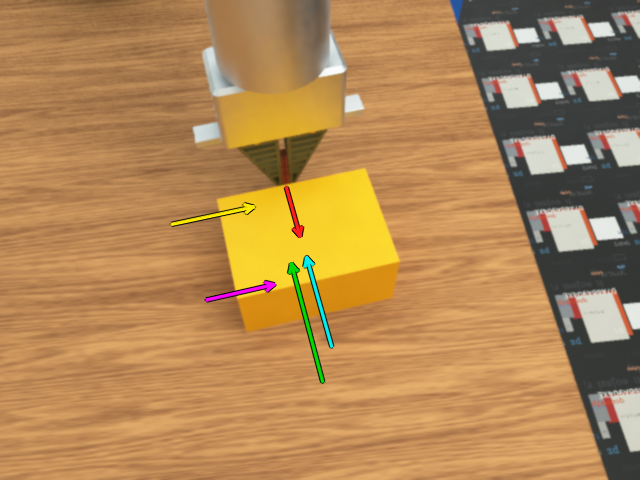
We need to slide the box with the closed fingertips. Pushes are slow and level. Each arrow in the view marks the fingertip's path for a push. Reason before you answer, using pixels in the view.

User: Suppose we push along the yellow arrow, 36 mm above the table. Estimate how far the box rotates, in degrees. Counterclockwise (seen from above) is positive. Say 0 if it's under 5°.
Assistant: Center of mass: (306, 249)
Path: (172, 224) to (253, 207)
Looking along the push, its line passes 31 mm left of the center of mass.
Pushing on the left turns it clockwise.
Answer: -17
